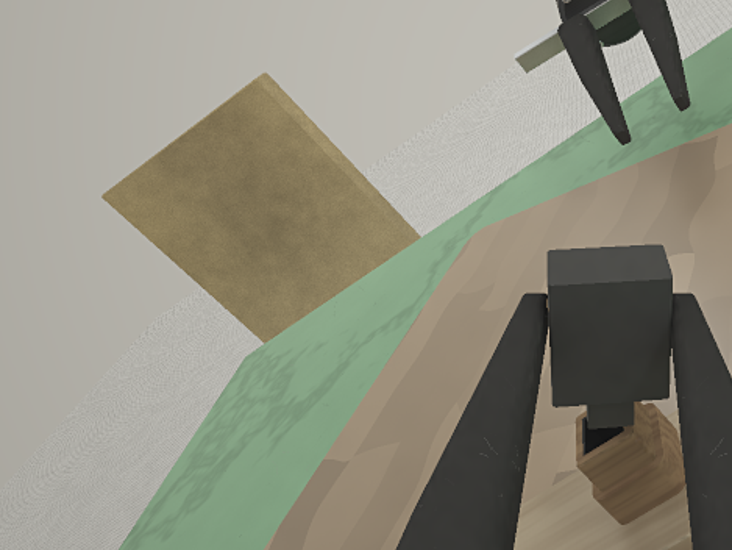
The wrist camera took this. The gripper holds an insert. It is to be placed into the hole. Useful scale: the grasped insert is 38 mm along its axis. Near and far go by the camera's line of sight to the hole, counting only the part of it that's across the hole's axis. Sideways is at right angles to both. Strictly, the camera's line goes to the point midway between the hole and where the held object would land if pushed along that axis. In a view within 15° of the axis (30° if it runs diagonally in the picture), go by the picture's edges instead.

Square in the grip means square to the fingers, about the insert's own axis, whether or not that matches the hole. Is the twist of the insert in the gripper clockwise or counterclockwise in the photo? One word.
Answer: counterclockwise
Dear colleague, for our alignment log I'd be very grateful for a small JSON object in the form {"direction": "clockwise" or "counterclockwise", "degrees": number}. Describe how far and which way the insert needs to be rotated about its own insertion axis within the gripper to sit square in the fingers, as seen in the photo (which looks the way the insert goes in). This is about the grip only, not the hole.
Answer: {"direction": "clockwise", "degrees": 6}
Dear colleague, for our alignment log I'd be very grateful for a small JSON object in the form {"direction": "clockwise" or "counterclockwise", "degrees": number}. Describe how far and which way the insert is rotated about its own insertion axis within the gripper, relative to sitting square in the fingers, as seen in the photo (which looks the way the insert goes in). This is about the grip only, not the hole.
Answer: {"direction": "counterclockwise", "degrees": 6}
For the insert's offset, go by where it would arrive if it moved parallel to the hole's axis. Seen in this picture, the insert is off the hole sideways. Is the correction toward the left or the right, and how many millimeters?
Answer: Toward the left, 3 mm
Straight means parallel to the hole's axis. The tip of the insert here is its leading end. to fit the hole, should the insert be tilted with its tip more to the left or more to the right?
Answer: right
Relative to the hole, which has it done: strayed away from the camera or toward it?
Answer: toward
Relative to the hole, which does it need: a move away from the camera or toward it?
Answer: away
